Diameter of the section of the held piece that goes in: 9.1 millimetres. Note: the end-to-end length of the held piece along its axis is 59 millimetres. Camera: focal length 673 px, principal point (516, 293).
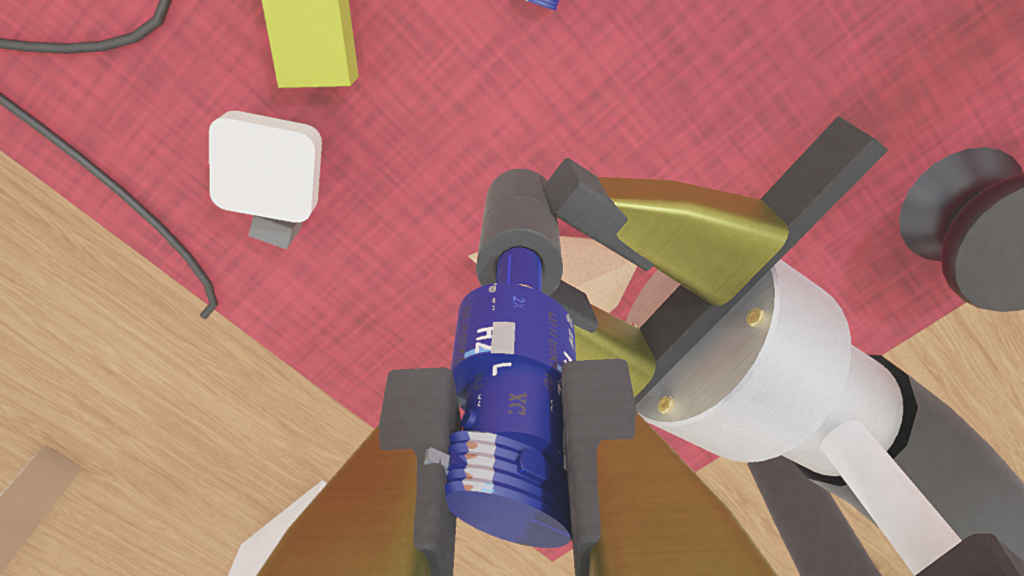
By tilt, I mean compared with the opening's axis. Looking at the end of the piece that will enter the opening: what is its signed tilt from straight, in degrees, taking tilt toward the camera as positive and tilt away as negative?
13.2°

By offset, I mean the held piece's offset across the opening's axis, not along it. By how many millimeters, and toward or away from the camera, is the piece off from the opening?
3.0 mm toward the camera.

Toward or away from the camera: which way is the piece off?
Toward the camera
